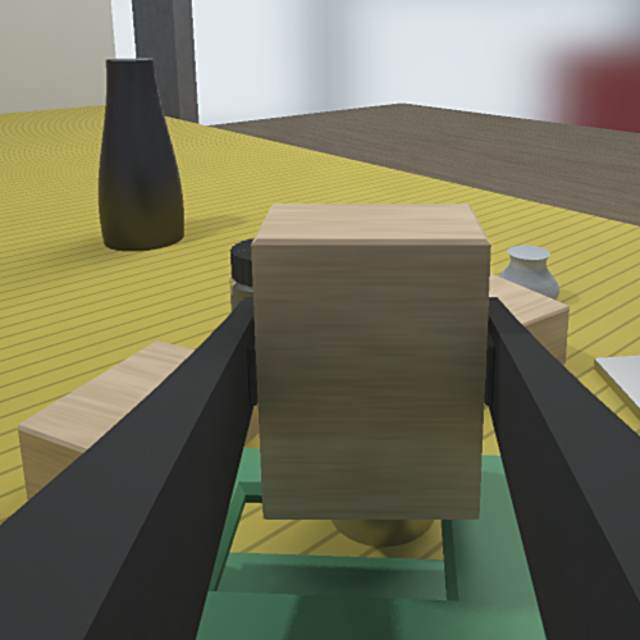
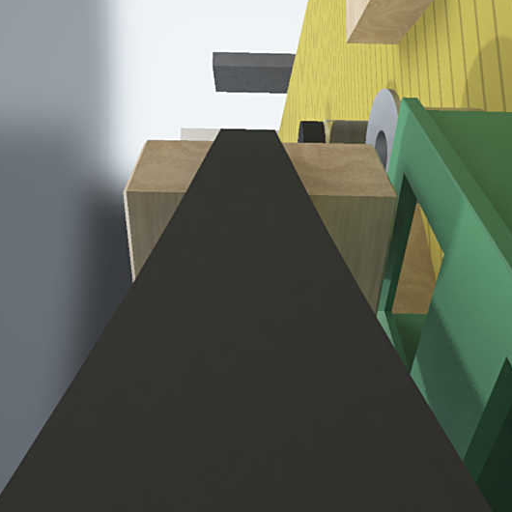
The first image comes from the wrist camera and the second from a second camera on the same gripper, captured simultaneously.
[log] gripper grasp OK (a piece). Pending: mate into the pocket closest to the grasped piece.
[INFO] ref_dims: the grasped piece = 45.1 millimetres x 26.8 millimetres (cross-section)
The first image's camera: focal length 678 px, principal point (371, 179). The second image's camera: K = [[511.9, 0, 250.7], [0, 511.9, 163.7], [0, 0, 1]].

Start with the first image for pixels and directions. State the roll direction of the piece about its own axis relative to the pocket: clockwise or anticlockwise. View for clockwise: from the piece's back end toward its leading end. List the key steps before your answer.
Across its leading end, its midline runs from (276, 480) to (465, 480)
Matched to the pocket, that would run from (277, 477) to (466, 483)
So it's rolled about 3° anticlockwise
=> anticlockwise
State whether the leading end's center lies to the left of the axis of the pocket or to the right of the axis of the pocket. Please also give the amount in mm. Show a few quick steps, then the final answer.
Leading end at (371, 480), pocket at (336, 534)
Gap along the axis ≈ 6.5 mm
Pushed straight in, it lands at (371, 504)
Its miss has a component of 35.1 px to the right
Scale that way ≈ 4.48 px/mm
Offset = 35.1 / 4.48 = 7.8 mm
=> 7.8 mm right
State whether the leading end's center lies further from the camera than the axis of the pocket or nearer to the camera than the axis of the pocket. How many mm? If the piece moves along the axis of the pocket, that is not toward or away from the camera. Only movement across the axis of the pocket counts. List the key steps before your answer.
The first image: leading end at (371, 480), pocket at (336, 534)
The second image: leading end at (374, 242), pocket at (402, 288)
Let g be the gap along the axis, d the offset away from the first image's camera, and s the offset to the right in the first image
s ≈ 7.8 mm
In the first image it looks 10.6 mm out along the axis: 0.75 g + 0.66 d - 0.02 s = 10.6
In the second image it looks -11.8 mm across the axis (down is positive): -0.64 d - 0.77 s = -11.8
Solving: g = 6.4 mm, d = 9.1 mm
=> 9.1 mm further
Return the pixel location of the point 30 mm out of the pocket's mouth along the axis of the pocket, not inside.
(334, 410)
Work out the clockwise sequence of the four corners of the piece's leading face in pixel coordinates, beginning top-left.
(283, 446), (459, 446), (473, 519), (268, 519)
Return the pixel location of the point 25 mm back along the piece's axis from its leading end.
(371, 381)
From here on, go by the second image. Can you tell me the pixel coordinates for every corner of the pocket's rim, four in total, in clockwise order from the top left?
(404, 182), (438, 255), (400, 393), (377, 310)
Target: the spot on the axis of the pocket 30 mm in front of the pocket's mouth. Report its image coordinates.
(286, 286)
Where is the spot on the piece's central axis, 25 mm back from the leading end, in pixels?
(280, 240)
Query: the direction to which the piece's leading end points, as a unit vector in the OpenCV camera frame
[1.00, 0.02, 0.01]
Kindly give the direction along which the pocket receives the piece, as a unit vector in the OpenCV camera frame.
[1.00, 0.02, 0.01]
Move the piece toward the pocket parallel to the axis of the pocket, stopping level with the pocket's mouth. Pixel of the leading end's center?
(398, 242)
